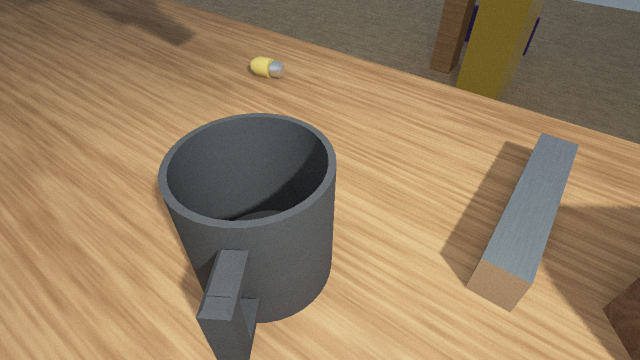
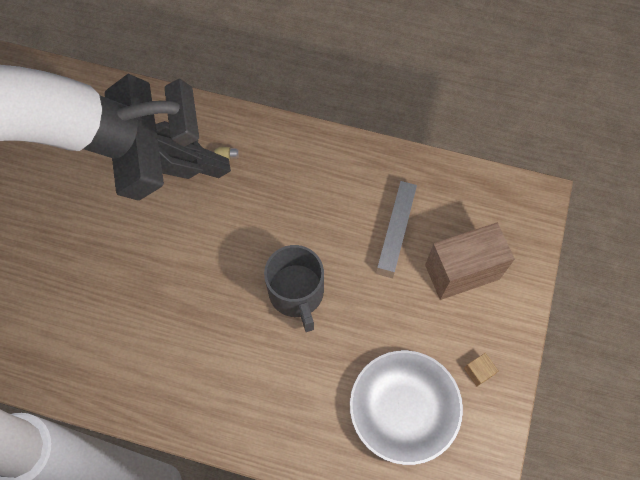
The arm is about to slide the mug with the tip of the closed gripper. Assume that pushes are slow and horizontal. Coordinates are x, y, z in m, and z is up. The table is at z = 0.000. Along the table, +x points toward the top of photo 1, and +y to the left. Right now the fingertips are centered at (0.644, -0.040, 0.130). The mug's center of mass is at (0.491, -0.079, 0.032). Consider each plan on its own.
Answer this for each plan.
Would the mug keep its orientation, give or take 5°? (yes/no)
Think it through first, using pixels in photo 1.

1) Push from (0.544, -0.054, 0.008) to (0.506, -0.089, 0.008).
Center of mass: (258, 233)
Path: (236, 192) to (283, 238)
Looking along the push, its line passes 0.018 m left of the center of mass.
Pushing on the left turns it clockwise.
Answer: no

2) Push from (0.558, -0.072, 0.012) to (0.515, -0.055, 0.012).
Center of mass: (258, 233)
Path: (264, 174) to (226, 221)
Looking along the push, its line passes 0.032 m right of the center of mass.
Pushing on the right turns it counterclockwise.
Answer: no
